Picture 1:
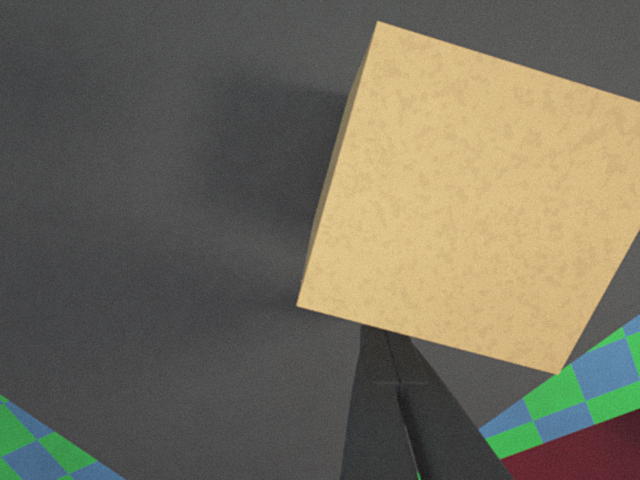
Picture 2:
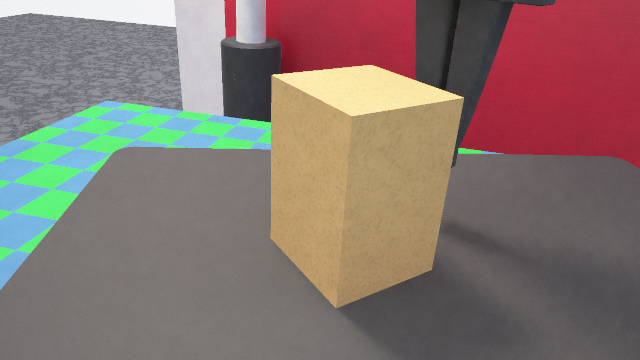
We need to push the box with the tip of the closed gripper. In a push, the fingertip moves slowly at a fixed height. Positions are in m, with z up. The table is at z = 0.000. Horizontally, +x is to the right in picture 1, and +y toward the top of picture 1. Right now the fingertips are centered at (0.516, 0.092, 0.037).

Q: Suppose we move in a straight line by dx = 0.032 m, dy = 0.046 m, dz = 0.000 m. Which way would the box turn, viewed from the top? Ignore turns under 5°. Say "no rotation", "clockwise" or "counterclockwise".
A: counterclockwise

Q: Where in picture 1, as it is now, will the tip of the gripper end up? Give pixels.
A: (468, 242)
